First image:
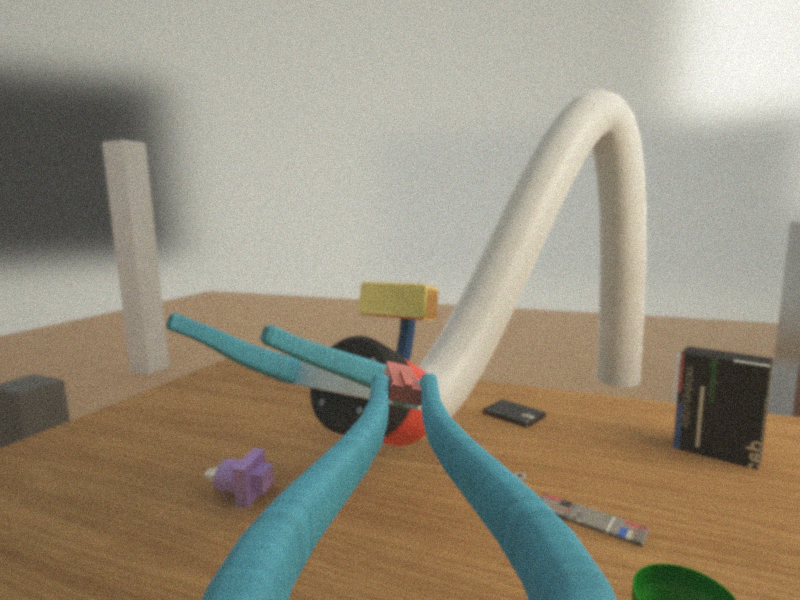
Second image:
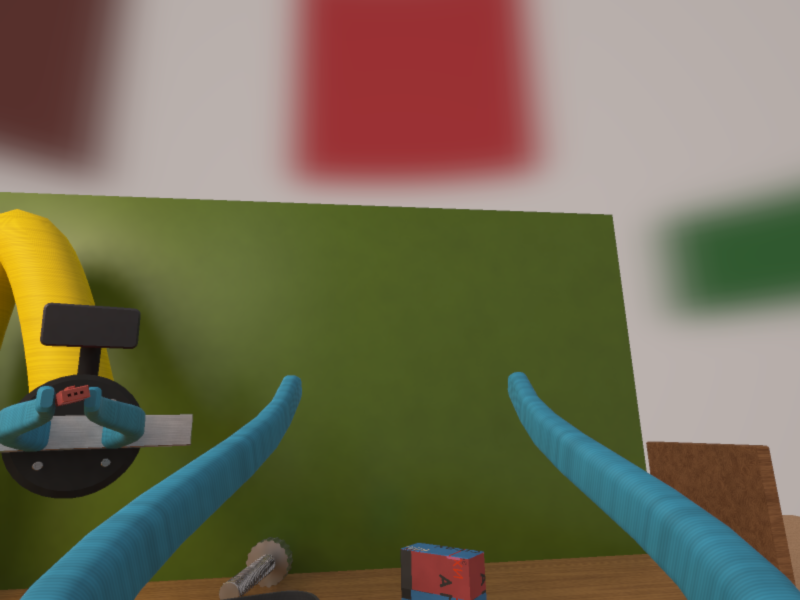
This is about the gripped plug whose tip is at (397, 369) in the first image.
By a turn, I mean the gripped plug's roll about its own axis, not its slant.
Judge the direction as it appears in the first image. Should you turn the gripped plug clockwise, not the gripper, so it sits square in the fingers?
no

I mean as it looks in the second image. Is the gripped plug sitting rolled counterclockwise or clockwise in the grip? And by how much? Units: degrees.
counterclockwise, 16°
